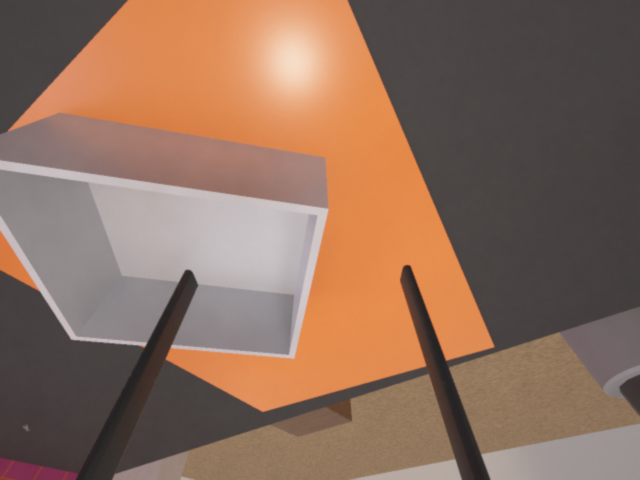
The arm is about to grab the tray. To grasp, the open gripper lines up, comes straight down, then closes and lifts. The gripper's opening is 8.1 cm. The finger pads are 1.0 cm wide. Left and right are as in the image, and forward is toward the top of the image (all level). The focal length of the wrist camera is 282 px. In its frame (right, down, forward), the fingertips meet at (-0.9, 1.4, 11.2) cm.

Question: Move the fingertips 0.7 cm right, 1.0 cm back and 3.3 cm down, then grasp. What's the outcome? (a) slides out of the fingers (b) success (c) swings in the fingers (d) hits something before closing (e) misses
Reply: a

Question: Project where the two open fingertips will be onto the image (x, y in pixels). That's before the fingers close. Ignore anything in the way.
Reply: (237, 244) and (395, 240)

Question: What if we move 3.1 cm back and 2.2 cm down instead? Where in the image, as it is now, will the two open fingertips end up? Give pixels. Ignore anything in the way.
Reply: (226, 288) and (380, 285)

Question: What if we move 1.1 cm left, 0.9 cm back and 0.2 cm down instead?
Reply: (179, 288) and (370, 284)

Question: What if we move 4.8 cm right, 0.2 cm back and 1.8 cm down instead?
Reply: (316, 250) and (496, 245)

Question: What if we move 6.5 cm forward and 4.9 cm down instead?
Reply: (193, 69) and (401, 63)
